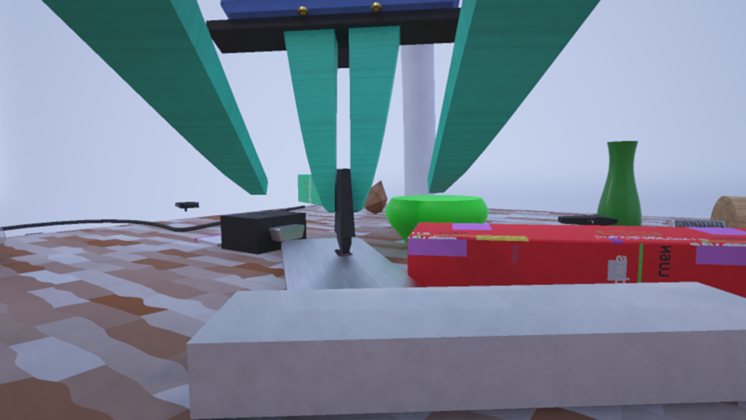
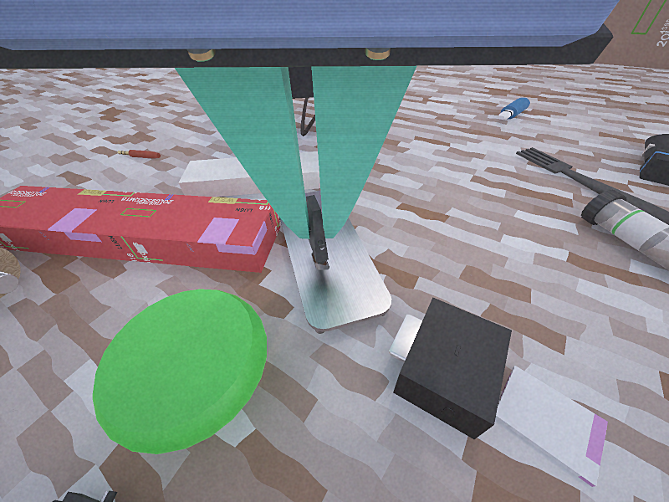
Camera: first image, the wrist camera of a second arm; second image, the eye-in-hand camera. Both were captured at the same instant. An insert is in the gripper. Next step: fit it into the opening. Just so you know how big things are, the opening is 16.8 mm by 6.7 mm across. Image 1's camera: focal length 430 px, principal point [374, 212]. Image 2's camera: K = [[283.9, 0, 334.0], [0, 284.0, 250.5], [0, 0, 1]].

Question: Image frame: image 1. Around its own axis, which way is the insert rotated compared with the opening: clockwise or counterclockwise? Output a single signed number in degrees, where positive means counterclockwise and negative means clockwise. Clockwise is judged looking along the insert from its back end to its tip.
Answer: 0
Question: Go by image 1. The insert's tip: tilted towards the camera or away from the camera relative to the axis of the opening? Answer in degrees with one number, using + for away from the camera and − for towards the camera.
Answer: 0
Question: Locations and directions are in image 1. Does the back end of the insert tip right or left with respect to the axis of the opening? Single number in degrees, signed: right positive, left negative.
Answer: 0
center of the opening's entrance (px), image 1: [343, 252]
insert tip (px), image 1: [344, 252]
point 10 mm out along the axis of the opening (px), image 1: [343, 230]
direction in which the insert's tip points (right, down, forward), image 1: [0.01, 0.99, 0.11]
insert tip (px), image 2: [318, 259]
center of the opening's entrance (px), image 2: [319, 259]
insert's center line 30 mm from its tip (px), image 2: [314, 215]
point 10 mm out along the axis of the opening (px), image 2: [318, 246]
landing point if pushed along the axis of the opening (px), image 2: [318, 259]
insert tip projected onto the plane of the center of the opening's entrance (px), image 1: [344, 252]
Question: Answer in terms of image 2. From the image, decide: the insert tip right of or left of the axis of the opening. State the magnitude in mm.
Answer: left, 0.5 mm
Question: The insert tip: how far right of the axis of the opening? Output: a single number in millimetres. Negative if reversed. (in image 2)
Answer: -0.5
